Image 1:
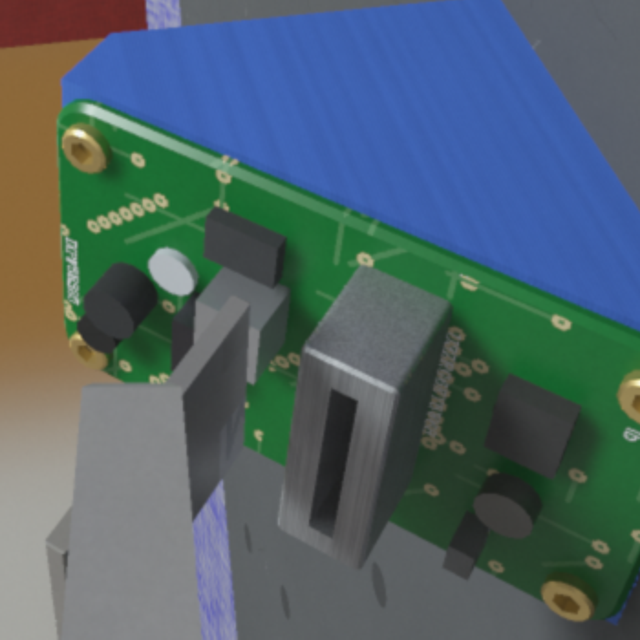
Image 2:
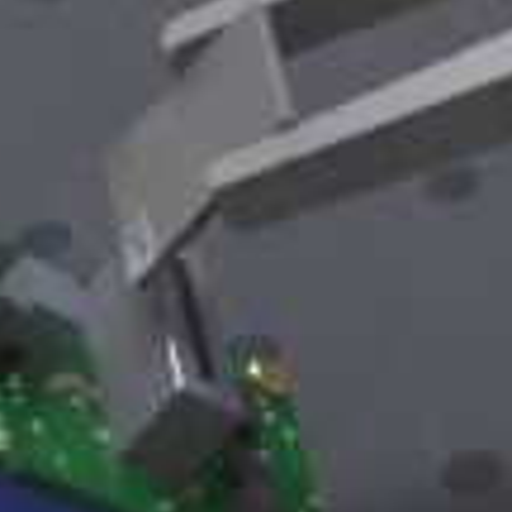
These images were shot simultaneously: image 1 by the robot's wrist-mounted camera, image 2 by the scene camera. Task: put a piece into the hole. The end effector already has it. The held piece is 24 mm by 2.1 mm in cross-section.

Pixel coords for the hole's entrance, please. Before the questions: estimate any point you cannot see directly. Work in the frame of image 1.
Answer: [331, 467]
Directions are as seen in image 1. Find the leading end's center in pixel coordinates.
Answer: [238, 374]
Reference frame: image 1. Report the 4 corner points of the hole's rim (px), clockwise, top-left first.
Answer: [331, 387], [358, 401], [332, 539], [308, 526]
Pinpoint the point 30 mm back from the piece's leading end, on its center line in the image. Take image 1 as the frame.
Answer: [75, 603]
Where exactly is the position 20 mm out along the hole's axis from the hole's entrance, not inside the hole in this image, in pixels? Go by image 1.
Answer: [239, 614]
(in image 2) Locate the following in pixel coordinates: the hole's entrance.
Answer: [193, 319]
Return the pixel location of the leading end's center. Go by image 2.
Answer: [122, 227]
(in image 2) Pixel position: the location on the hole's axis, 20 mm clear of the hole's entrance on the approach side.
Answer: [288, 212]
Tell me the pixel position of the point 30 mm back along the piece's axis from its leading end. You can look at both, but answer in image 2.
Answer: [266, 70]
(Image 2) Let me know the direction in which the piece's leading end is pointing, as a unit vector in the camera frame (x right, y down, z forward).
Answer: [-0.67, 0.69, 0.28]
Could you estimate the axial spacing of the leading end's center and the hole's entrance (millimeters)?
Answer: 1.9 mm
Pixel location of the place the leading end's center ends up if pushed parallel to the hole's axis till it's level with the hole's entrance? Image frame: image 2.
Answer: [113, 237]
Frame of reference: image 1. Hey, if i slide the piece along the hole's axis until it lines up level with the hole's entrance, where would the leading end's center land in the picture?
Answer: [247, 362]
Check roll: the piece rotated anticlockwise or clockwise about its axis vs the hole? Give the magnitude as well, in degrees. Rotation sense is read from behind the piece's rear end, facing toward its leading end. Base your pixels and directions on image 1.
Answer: anticlockwise, 1 deg
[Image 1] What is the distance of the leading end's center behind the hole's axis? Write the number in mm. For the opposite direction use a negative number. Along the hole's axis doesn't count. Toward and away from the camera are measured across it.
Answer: -6.8
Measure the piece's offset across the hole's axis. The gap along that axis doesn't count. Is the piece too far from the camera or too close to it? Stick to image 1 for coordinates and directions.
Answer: Too close to the camera, by 6.8 mm.
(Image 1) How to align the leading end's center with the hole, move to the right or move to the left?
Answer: right
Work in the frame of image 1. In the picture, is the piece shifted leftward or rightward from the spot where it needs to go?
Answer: It's shifted leftward.
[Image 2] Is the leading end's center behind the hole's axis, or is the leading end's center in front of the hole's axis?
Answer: behind
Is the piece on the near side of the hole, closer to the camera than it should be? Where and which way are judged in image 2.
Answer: No
